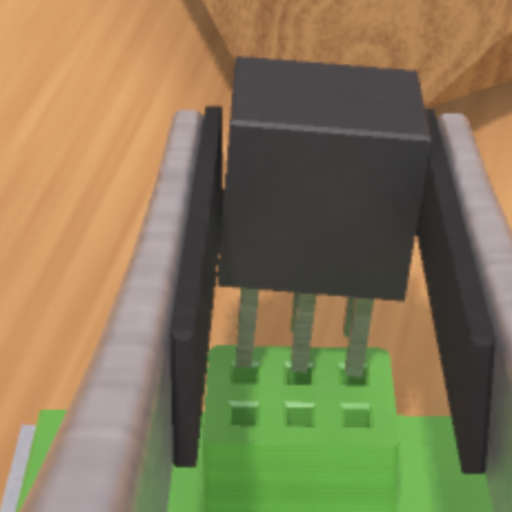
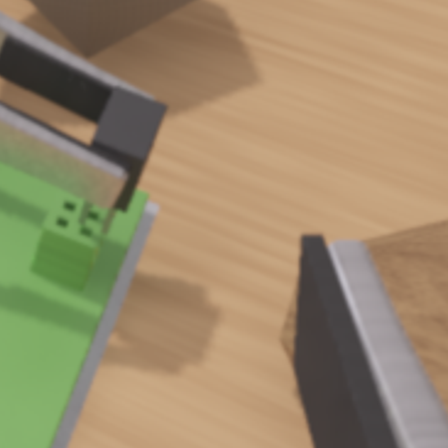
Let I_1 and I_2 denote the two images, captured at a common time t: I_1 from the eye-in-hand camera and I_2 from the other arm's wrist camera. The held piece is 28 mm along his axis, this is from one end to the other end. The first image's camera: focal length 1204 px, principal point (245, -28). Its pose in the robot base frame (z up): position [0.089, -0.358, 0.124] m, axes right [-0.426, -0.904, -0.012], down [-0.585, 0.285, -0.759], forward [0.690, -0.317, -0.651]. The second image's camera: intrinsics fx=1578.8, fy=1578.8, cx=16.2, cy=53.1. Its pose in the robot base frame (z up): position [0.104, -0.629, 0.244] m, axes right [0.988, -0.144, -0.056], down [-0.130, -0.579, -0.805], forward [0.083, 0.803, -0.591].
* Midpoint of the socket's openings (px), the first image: (299, 393)
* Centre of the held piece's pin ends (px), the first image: (298, 346)
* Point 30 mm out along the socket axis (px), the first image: (305, 114)
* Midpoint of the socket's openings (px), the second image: (81, 210)
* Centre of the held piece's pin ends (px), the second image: (100, 209)
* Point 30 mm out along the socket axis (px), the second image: (116, 107)
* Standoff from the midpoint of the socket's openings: 2.3 mm
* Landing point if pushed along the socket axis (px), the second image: (98, 216)
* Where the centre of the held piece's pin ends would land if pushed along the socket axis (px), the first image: (298, 365)
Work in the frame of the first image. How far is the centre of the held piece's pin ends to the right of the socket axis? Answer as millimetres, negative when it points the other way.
-0.2
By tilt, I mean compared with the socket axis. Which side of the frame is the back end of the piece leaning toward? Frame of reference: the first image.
Right
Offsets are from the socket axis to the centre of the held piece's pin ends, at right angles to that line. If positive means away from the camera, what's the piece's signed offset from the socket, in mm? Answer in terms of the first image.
+3.6 mm
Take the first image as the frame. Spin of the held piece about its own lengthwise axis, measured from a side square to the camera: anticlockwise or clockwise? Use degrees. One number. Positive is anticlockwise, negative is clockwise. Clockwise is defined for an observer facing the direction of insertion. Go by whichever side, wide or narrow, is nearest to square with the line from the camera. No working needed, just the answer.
+5
